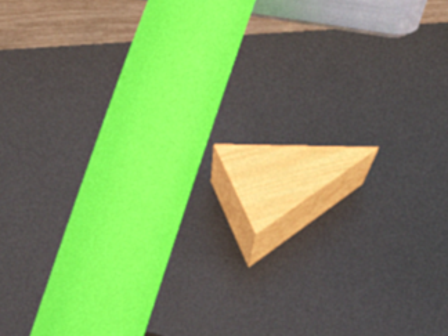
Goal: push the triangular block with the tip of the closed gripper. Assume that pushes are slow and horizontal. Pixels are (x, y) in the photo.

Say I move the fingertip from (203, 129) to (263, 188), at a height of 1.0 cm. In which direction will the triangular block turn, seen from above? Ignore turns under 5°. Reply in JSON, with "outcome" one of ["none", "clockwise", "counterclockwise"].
{"outcome": "counterclockwise"}
